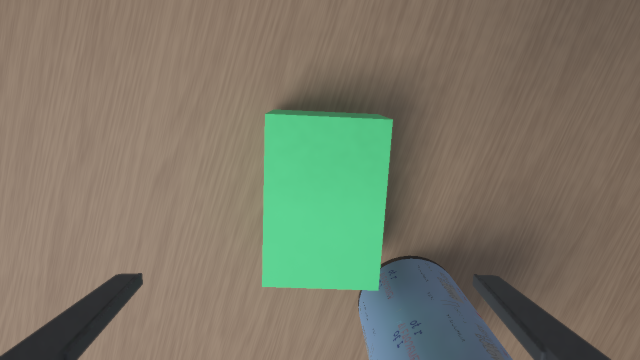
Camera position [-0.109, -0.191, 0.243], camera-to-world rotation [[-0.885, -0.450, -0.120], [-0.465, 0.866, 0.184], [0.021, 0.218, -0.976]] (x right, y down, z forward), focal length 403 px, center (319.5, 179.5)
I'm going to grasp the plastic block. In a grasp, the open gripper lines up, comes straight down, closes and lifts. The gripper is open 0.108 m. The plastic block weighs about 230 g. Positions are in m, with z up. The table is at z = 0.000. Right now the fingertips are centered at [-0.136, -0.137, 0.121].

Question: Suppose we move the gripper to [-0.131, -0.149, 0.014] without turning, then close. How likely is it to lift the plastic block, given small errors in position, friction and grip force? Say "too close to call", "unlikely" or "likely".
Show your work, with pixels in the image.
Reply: Open fingertips: [218, 173] and [404, 175]
Their height above the table: 0.014 m
Way in: clear.
The fingers overlap it by 0.031 m from their tips.
Width at the pads: 0.062 m
Once gripped, the pads press on it head-on.
Weight: about 230 g
Center of mass: [323, 195], 0.010 m horizontally from the middle of where it's gripped
The pads can hold that.
Answer: likely

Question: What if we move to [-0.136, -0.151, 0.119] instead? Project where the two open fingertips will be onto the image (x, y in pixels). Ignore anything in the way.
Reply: [162, 239] and [492, 241]

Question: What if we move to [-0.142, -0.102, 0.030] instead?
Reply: [194, 259] and [385, 260]

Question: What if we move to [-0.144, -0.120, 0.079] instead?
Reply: [182, 275] and [429, 277]

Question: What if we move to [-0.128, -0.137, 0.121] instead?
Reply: [120, 268] and [452, 269]
